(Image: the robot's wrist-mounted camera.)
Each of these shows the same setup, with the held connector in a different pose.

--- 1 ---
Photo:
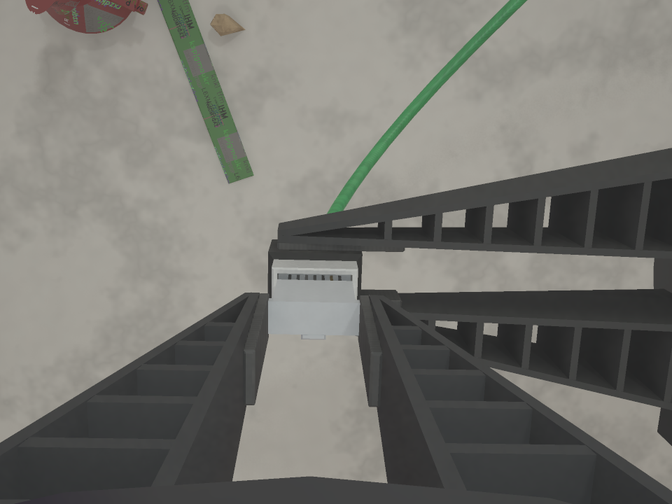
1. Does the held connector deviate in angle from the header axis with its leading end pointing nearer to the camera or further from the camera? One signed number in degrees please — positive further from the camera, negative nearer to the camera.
0
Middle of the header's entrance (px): (314, 288)

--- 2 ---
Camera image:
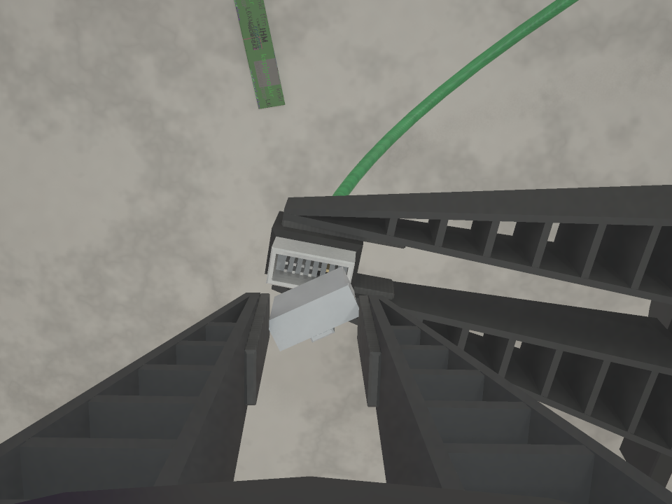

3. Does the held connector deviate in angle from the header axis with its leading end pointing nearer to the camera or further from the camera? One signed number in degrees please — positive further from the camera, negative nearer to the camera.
8
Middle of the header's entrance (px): (309, 273)

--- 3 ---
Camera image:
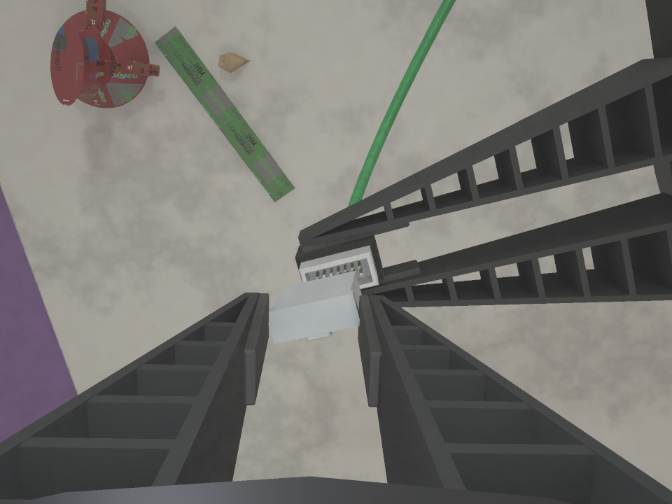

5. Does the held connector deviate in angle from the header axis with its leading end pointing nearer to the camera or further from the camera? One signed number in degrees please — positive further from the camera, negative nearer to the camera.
-1
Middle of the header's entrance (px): (338, 277)

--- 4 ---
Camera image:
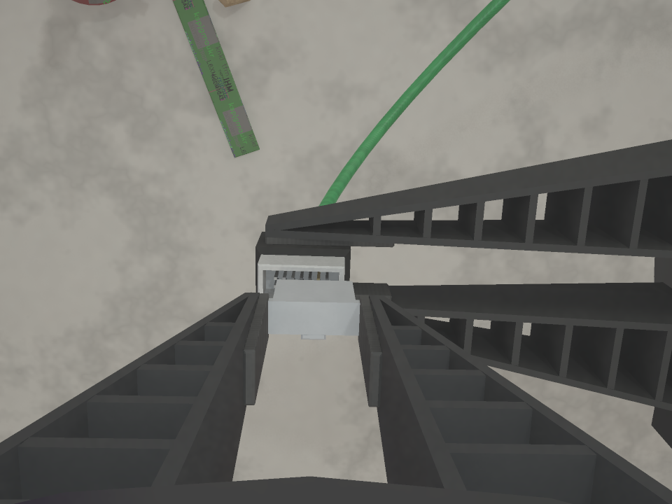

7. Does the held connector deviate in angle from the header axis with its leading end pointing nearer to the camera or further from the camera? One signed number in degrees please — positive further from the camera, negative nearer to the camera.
3
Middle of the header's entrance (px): (300, 285)

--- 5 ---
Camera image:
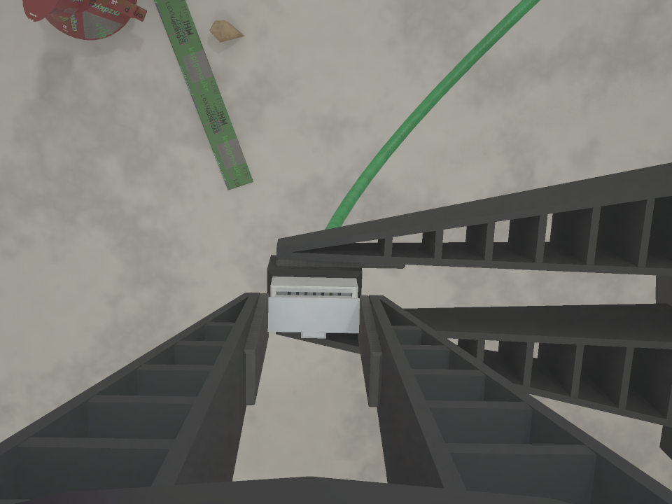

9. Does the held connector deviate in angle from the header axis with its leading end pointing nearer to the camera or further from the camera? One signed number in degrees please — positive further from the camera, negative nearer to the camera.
15
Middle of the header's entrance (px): (313, 306)

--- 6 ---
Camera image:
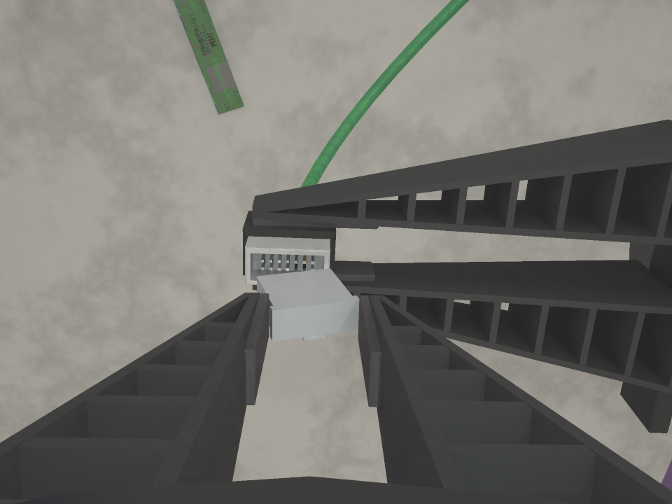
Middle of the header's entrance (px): (287, 268)

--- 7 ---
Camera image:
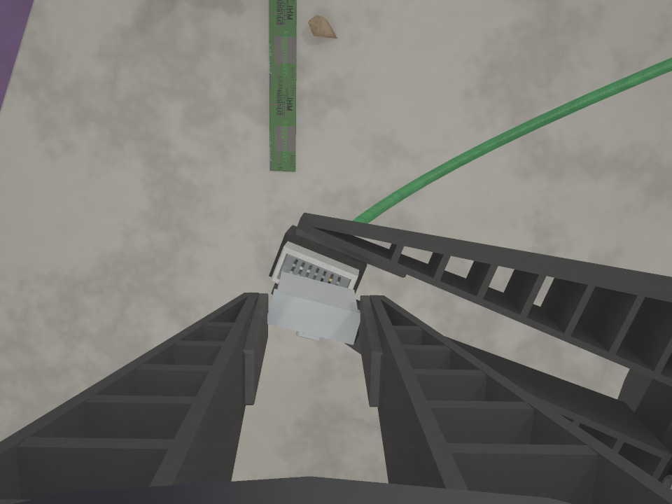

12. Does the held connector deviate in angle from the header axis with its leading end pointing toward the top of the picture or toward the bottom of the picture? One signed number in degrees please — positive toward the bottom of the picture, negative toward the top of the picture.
-3
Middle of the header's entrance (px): (313, 279)

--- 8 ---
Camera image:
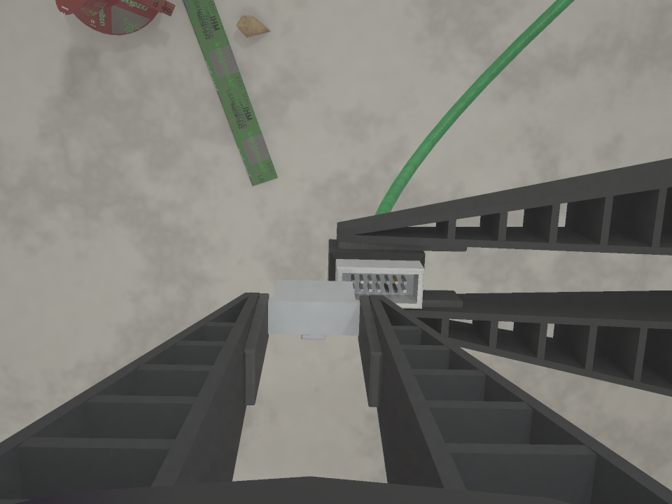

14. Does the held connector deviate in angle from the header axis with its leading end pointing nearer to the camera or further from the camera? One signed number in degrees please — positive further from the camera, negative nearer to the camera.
0
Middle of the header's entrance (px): (379, 288)
